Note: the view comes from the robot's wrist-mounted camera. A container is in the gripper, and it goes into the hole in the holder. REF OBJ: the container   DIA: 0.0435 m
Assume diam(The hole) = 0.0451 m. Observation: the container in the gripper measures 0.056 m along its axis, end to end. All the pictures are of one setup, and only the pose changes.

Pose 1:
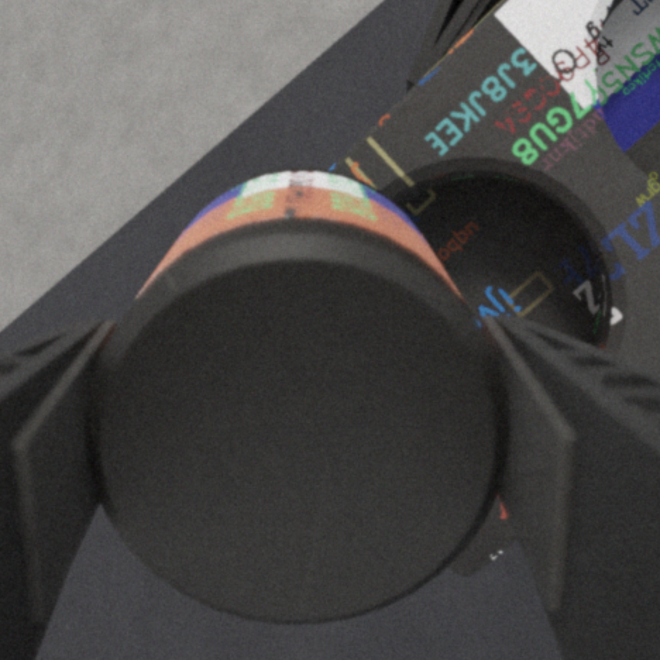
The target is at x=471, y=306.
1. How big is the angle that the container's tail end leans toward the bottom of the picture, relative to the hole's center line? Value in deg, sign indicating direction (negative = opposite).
10

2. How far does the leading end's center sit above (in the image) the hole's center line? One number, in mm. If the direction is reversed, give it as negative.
1

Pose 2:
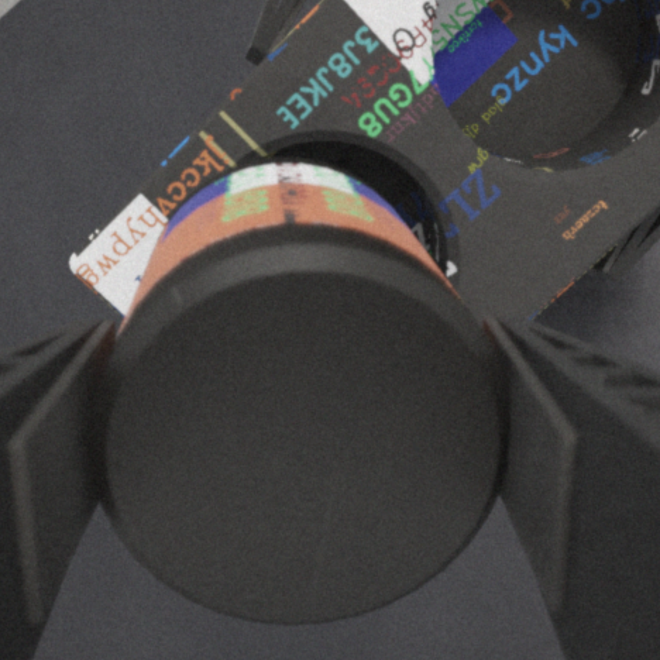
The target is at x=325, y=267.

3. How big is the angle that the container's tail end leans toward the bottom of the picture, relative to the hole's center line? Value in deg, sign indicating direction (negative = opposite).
3

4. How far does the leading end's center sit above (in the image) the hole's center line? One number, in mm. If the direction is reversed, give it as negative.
0

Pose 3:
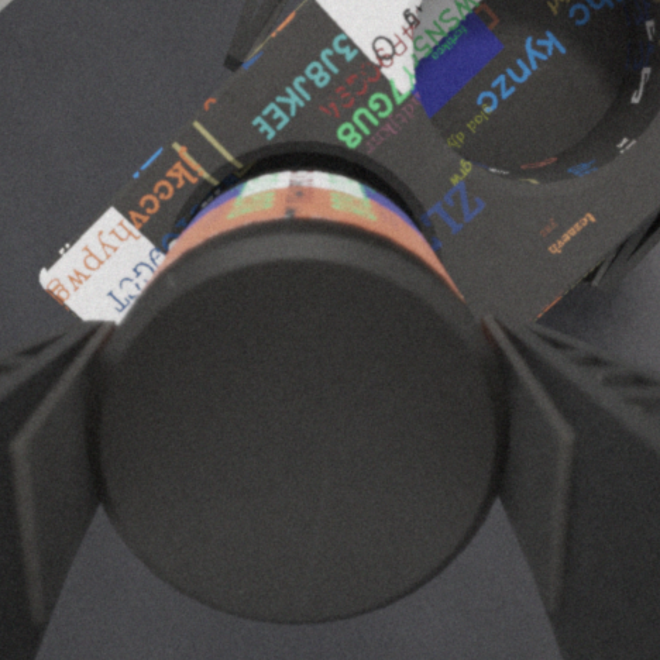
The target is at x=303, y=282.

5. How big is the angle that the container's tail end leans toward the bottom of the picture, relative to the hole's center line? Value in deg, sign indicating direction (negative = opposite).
0

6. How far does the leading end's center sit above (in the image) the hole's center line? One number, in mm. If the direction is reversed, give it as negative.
0

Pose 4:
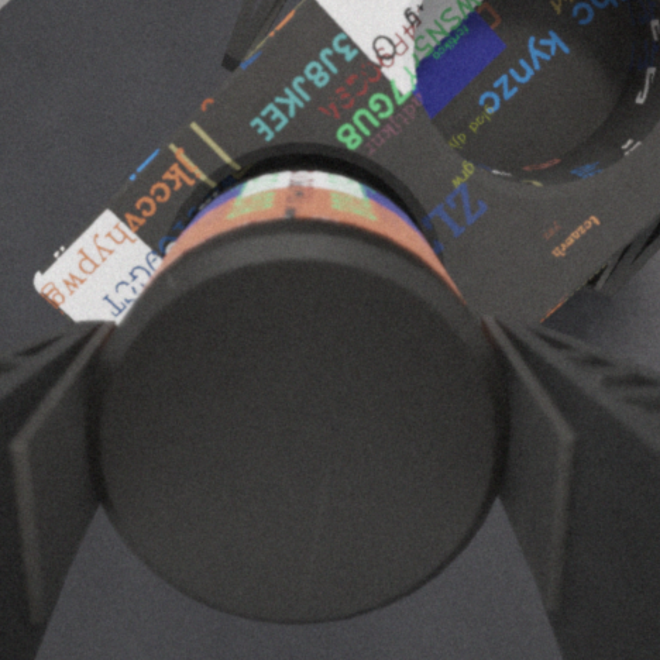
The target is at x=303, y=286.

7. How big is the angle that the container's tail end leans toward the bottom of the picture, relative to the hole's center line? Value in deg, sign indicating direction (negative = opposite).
0

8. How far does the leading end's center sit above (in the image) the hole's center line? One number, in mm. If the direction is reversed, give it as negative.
0

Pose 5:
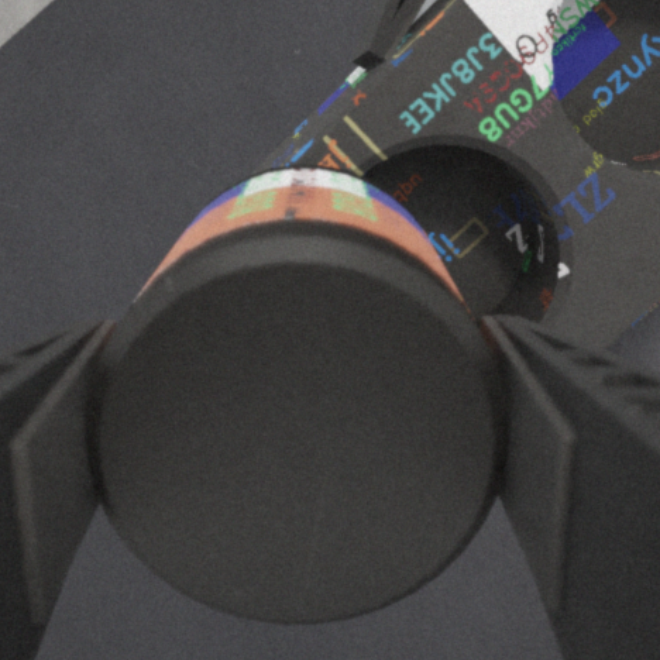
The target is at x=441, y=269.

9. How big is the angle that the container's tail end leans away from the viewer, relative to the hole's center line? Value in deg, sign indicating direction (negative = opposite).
0

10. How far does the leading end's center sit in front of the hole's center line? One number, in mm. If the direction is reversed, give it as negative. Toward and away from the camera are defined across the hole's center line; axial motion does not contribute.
7

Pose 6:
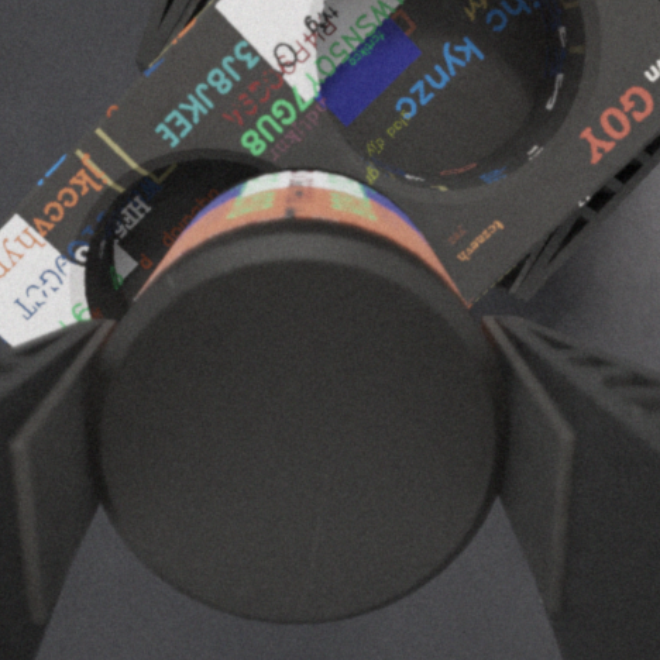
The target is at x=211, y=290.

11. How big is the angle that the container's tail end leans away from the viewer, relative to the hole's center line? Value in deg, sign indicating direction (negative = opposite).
0

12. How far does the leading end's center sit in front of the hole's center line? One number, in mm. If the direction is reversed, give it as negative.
5

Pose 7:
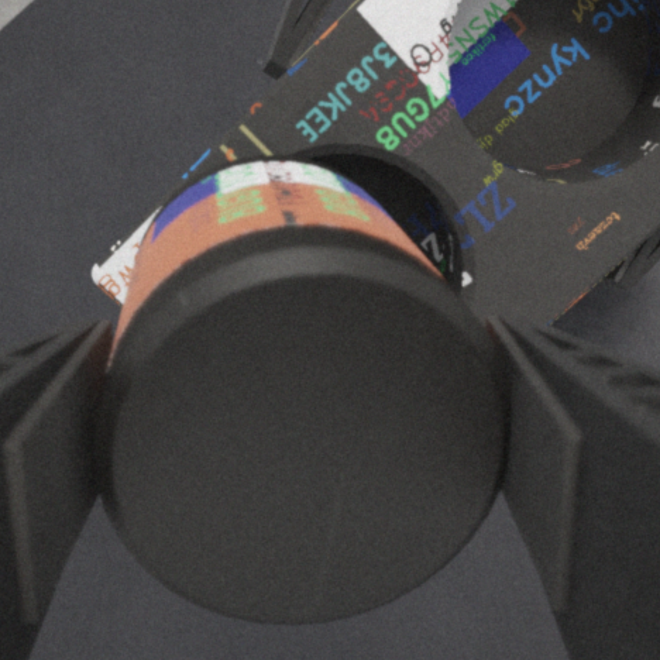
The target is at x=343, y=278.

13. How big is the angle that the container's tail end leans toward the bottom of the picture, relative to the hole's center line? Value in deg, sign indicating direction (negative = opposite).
4

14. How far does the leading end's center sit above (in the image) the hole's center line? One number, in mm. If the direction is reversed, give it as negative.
3

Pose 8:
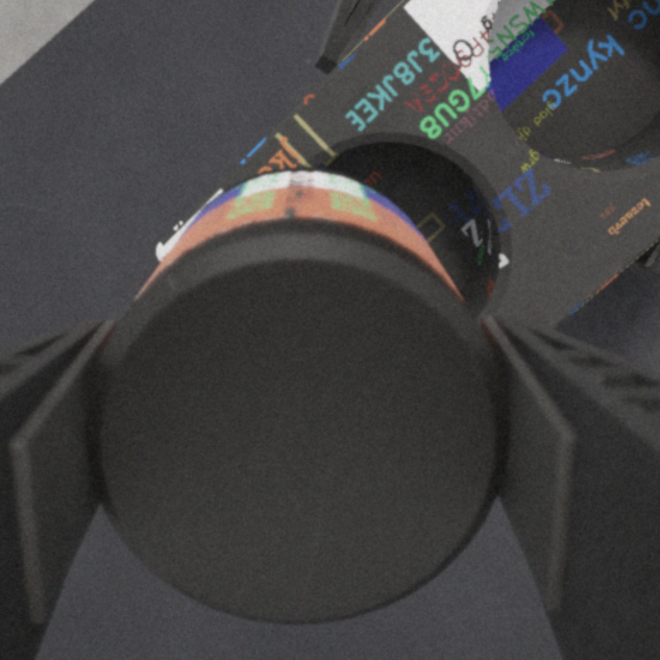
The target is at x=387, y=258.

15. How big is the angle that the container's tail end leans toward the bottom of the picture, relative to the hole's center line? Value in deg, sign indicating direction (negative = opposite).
0

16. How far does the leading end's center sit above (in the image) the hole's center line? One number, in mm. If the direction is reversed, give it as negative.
0
